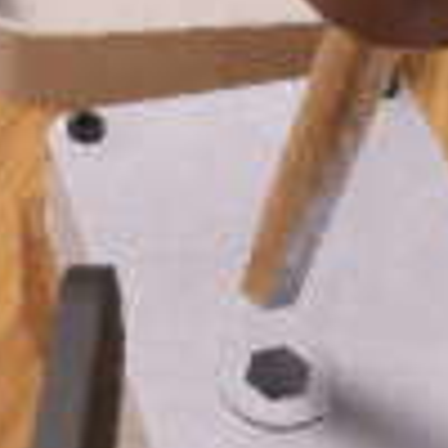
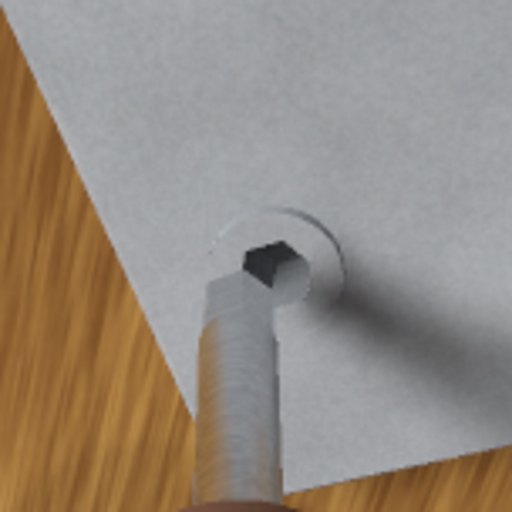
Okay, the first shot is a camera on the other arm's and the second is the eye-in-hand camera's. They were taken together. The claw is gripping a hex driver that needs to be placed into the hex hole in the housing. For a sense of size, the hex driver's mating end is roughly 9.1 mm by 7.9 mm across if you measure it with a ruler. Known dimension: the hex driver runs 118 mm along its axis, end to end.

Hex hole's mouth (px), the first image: (278, 373)
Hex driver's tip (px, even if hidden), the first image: (267, 288)
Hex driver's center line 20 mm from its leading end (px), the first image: (307, 187)
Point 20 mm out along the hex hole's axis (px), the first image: (299, 282)
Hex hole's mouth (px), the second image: (275, 275)
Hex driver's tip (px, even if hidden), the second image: (237, 301)
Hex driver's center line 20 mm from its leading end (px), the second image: (238, 397)
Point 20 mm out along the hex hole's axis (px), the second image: (258, 369)
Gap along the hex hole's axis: 12.9 mm
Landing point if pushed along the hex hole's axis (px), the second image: (249, 243)
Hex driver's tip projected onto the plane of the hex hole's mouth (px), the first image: (255, 346)
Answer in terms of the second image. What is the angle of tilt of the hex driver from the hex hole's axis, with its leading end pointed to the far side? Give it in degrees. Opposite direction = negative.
3
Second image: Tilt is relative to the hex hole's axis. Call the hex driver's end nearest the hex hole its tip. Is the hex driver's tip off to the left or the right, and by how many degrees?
The left, 6°
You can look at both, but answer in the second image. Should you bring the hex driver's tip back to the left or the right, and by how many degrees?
The right, 6°
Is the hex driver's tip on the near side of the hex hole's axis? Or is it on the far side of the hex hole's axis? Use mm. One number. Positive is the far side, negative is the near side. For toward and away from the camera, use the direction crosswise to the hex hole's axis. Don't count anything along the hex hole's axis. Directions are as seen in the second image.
-3.6
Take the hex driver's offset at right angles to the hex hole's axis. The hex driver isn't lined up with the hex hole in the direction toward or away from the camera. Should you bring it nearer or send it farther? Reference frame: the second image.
Farther
